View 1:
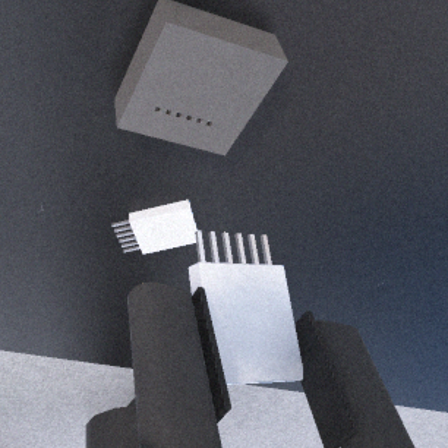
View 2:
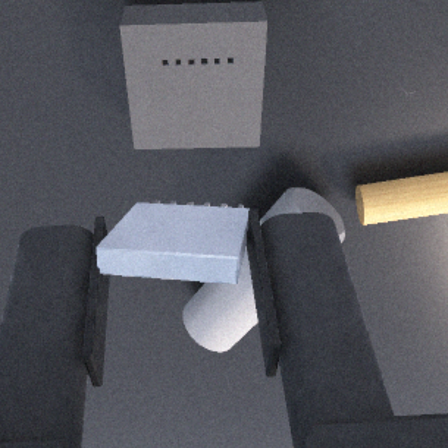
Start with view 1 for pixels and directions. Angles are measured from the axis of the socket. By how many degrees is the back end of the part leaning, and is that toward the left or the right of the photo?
5°, toward the left.
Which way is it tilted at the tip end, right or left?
right
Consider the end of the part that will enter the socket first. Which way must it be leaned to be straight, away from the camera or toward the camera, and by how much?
Away from the camera, 22°
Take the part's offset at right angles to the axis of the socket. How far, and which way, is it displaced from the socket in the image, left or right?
4.7 mm right
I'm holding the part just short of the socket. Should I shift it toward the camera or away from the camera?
I should shift it away from the camera.
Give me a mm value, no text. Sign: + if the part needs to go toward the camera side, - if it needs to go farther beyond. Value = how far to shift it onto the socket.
-6.1
